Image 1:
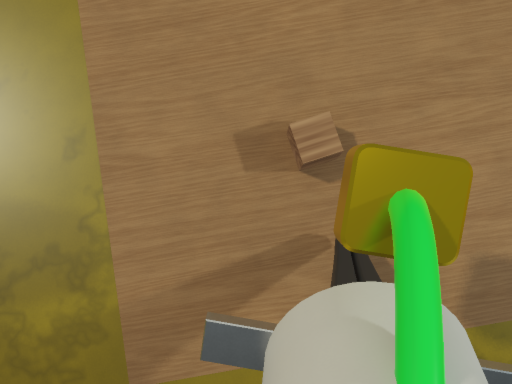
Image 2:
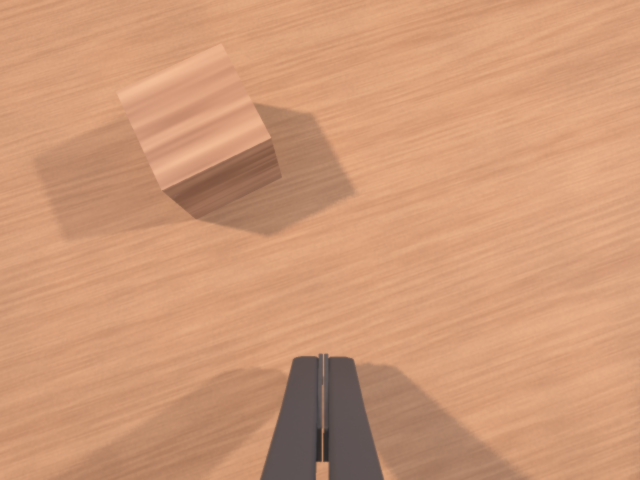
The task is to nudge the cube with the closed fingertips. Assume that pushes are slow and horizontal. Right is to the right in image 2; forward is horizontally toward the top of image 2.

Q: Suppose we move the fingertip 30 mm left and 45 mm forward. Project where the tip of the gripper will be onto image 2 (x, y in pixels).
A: (195, 173)

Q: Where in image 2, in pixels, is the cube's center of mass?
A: (207, 138)

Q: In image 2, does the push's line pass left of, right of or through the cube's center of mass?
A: Left of it

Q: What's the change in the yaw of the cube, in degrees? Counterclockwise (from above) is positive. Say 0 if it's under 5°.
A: -27

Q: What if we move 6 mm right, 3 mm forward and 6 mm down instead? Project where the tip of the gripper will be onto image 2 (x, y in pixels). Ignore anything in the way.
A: (347, 354)

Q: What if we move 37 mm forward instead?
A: (323, 205)

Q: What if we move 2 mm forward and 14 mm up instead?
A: (323, 367)
